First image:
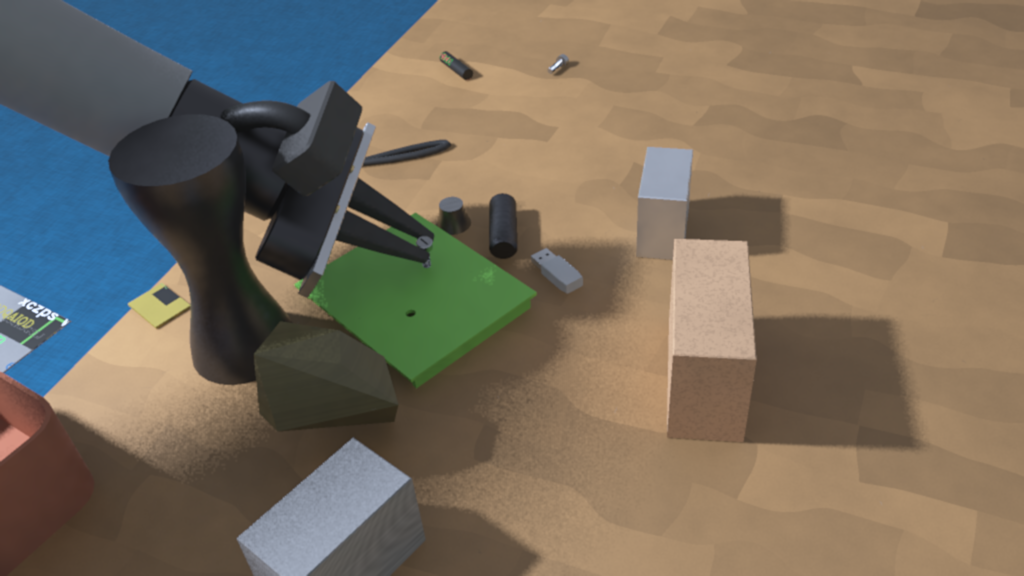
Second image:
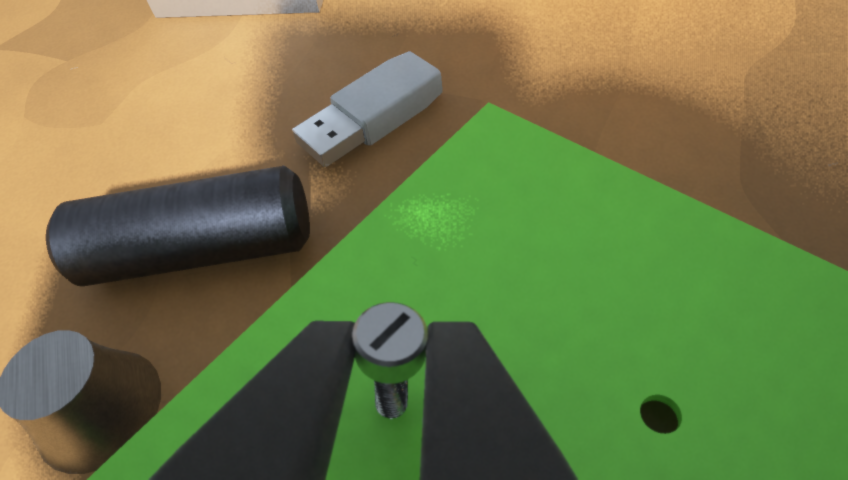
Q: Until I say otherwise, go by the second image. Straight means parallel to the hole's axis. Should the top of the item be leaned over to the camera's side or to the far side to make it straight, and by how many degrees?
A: To the camera's side, 6 degrees.
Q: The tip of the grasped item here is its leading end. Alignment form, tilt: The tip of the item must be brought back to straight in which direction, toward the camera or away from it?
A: The tip must be brought back 6° away from the camera.
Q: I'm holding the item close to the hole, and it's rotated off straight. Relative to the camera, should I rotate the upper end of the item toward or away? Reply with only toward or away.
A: toward
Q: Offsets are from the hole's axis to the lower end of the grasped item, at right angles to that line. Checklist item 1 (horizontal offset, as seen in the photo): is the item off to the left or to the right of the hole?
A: Left
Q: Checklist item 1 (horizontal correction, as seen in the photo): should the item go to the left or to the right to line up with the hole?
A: Right
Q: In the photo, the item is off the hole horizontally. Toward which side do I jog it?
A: The right side
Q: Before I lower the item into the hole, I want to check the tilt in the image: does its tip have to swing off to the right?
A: Yes
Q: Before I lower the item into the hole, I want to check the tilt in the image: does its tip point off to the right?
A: No
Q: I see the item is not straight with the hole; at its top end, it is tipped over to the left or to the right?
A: It is tipped to the right.
